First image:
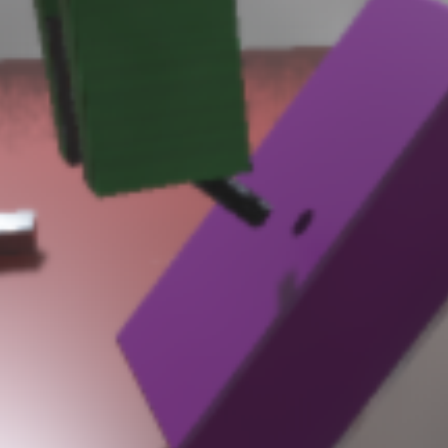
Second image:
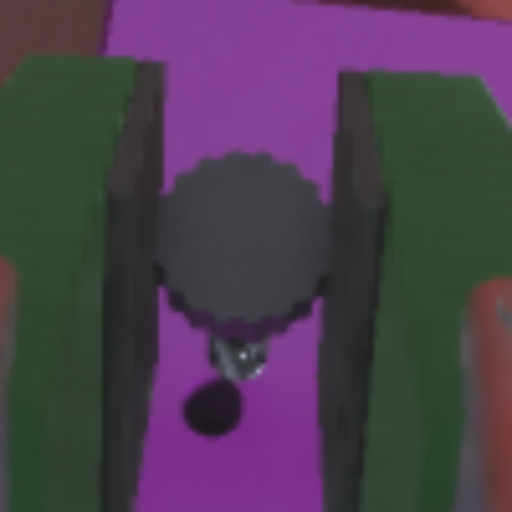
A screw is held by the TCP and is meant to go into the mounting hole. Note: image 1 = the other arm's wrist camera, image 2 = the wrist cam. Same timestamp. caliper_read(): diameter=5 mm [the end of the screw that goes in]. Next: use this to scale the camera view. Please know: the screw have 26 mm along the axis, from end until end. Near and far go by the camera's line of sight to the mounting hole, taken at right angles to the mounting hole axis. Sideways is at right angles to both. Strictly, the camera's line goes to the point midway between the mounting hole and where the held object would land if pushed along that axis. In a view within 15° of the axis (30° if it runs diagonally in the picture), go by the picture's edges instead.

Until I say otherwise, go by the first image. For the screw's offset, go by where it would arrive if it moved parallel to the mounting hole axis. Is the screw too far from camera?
Yes
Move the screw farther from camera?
No
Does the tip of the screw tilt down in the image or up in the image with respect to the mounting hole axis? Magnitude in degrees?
0 degrees
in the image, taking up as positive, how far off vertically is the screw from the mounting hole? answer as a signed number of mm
-3.0 mm
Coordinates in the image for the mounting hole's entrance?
[302, 222]
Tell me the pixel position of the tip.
[262, 216]
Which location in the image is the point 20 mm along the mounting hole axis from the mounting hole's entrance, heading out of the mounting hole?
[205, 151]
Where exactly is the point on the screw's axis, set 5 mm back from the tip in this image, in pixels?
[238, 199]
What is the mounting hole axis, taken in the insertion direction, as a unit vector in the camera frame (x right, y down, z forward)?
[0.70, 0.50, 0.51]
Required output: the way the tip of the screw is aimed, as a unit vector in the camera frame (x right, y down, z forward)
[0.70, 0.50, 0.51]
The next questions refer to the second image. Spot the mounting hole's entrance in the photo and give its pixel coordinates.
[212, 406]
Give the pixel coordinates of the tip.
[237, 352]
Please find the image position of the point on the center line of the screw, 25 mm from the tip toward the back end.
[243, 237]
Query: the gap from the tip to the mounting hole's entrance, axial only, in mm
5.4 mm
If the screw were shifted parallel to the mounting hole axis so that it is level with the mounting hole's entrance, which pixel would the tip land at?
[236, 371]
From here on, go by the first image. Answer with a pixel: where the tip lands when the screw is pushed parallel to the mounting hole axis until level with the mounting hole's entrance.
[288, 235]
